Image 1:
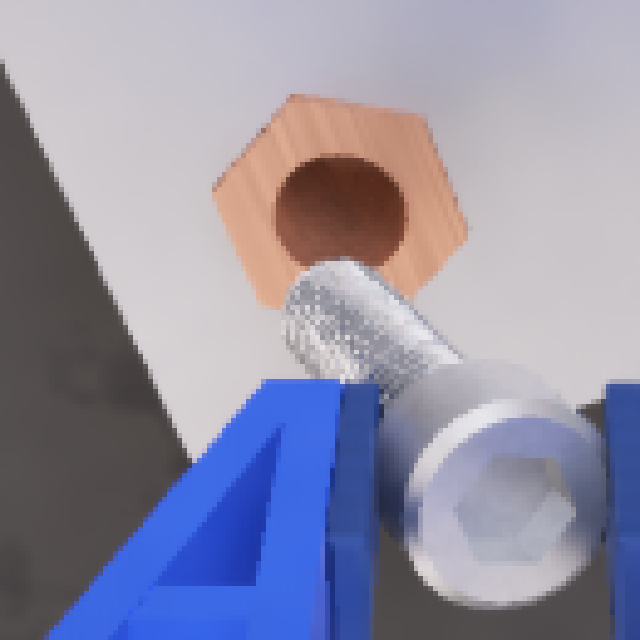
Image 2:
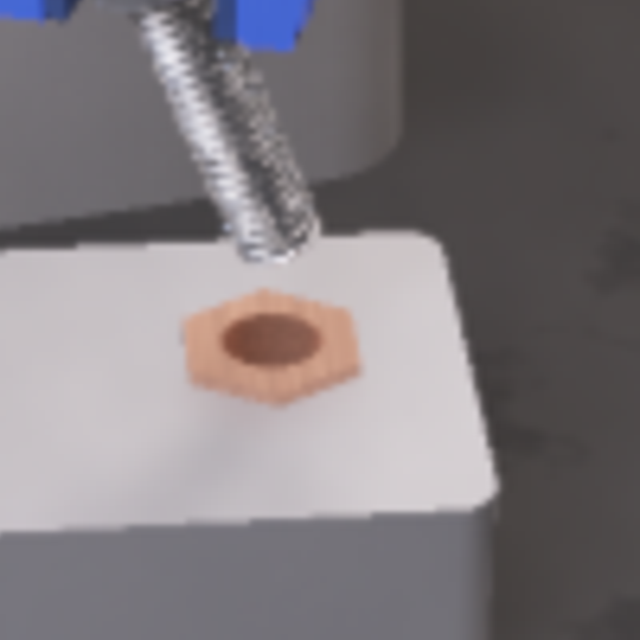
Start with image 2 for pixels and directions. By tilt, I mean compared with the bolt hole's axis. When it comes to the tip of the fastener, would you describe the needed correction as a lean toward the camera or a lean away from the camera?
Toward

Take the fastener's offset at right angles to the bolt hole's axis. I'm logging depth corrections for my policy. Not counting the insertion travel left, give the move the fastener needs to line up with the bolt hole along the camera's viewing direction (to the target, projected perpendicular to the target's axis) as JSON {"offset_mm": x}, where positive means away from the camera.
{"offset_mm": -3.3}

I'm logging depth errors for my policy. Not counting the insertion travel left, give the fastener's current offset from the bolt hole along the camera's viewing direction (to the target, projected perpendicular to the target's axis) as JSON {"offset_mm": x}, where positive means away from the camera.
{"offset_mm": 3.3}

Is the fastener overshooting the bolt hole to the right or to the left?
right

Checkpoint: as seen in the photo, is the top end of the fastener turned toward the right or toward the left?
left

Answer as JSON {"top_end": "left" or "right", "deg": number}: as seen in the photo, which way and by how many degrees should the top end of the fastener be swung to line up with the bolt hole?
{"top_end": "right", "deg": 20}
